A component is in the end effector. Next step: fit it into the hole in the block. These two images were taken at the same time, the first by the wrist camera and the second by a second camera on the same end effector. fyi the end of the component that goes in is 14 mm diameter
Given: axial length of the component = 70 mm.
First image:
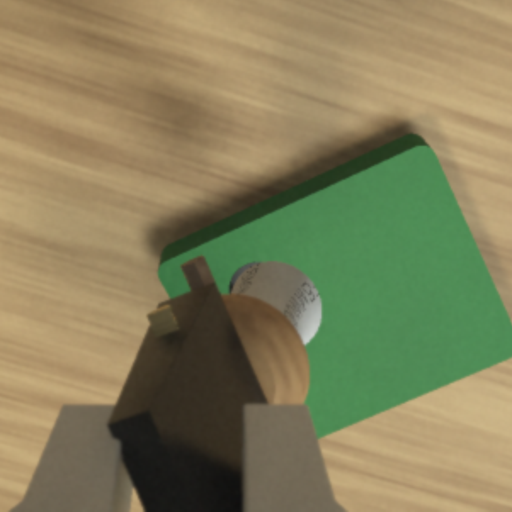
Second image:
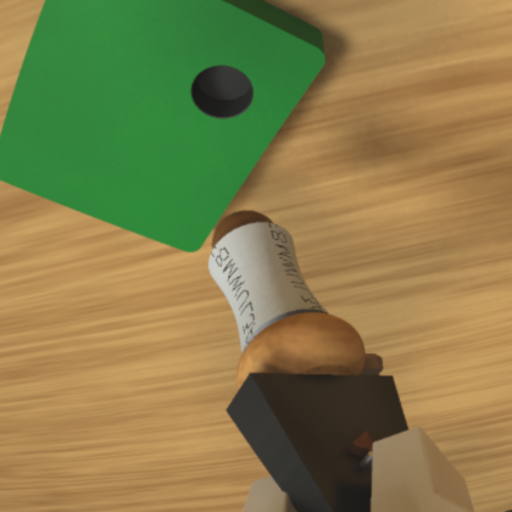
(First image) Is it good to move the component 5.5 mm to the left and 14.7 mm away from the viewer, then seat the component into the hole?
Not yet. Swing the component's tail end 14.7 degrees to the right and 11.2 degrees away from the viewer, pivoting on its leading end. Then make that move, and push it straight in.
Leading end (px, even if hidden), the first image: (283, 294)
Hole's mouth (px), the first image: (258, 288)
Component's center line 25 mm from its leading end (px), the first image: (253, 340)
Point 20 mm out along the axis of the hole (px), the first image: (261, 331)
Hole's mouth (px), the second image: (222, 92)
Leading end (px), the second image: (241, 232)
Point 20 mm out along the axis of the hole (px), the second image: (214, 144)
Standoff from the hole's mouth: 31.0 mm
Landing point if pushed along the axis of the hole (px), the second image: (246, 143)
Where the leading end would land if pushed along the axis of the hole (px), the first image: (275, 232)

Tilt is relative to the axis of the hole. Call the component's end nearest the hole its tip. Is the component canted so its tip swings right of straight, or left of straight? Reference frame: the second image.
Left

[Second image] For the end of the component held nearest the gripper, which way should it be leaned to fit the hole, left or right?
left
